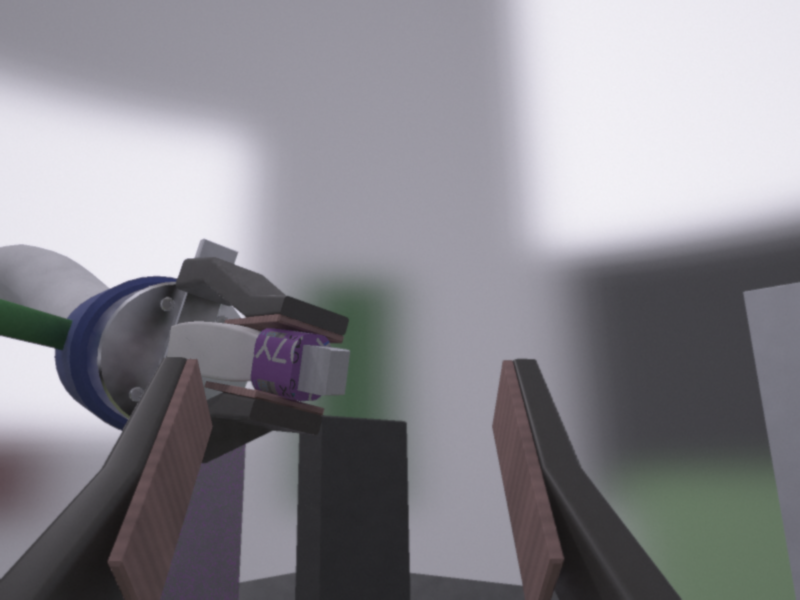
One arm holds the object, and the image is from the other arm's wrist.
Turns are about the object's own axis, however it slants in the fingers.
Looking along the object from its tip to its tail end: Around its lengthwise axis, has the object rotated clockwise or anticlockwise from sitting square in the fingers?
anticlockwise
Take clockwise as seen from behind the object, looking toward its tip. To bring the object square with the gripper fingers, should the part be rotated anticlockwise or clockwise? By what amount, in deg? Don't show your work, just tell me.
anticlockwise, 12°
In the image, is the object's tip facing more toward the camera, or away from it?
toward
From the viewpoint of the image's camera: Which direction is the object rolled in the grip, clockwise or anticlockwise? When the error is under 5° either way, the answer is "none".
anticlockwise
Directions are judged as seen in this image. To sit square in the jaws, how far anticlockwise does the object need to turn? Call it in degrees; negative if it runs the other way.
-12
